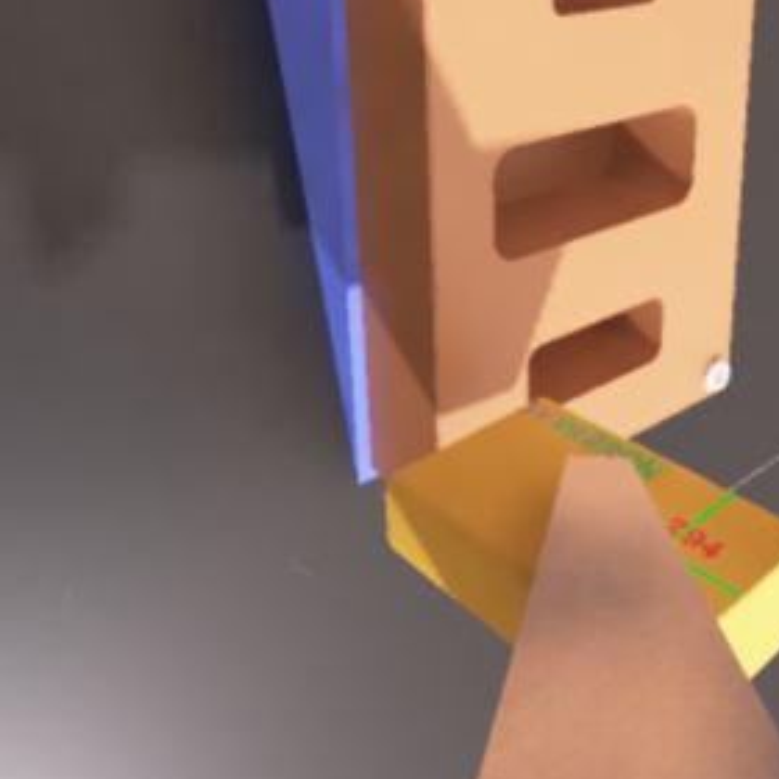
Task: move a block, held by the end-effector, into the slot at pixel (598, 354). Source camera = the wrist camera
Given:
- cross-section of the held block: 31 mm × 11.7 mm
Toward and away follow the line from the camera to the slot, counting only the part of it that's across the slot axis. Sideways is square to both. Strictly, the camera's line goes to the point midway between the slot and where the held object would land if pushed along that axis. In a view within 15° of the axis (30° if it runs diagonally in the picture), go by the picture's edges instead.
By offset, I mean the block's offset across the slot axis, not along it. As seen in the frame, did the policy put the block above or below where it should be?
Below

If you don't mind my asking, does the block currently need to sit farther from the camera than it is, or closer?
farther

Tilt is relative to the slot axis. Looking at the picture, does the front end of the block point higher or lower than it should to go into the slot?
lower

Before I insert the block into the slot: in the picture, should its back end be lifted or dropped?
Dropped
